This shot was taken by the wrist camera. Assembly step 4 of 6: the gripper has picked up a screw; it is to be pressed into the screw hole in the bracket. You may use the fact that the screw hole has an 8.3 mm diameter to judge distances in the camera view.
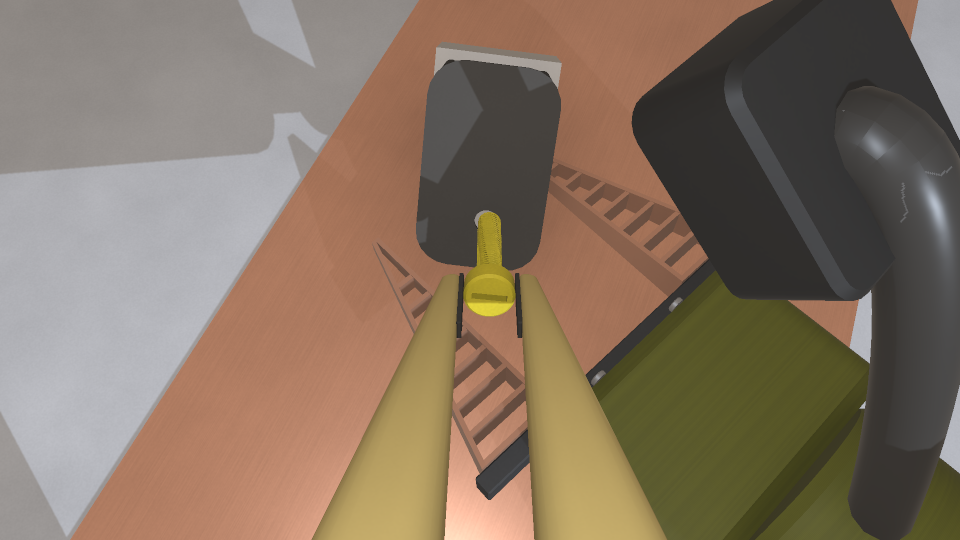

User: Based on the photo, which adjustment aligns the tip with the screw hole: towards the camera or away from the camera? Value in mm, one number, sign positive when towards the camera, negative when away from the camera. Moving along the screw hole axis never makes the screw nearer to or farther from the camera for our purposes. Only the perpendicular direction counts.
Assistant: -1.8
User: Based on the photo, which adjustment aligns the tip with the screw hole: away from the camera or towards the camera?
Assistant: away
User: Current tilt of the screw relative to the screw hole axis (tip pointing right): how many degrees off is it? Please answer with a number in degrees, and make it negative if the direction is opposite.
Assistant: -2
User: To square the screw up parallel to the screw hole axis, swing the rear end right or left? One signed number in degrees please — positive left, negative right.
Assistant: 2
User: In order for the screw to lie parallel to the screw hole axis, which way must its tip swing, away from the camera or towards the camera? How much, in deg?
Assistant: away, 11°
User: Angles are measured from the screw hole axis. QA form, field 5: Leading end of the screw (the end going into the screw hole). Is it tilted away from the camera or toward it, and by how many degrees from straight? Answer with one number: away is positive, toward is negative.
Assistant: -11°
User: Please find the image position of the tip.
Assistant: (489, 221)
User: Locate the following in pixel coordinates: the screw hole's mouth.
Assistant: (486, 221)
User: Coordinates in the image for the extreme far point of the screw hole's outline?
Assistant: (485, 232)
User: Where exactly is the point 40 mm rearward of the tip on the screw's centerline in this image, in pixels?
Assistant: (489, 286)
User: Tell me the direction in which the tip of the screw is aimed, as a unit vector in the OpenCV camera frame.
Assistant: [0.00, -0.54, 0.84]
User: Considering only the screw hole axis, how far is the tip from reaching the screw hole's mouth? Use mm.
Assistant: 5.1 mm
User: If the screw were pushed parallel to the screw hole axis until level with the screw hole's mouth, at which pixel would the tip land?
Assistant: (489, 216)
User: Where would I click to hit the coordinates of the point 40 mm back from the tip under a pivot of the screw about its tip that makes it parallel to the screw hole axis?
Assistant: (487, 264)
